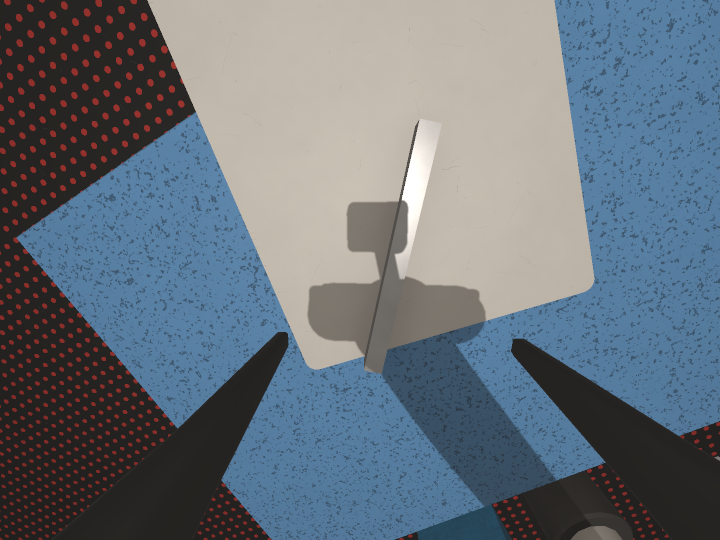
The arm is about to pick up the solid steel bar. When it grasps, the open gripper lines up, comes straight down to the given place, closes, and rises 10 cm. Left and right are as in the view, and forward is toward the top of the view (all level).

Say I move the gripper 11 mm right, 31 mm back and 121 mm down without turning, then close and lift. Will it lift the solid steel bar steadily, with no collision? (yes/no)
no

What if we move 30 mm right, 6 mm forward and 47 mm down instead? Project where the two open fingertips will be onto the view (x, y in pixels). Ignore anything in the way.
(355, 296) and (521, 300)

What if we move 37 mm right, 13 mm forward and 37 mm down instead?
(365, 290) and (544, 294)
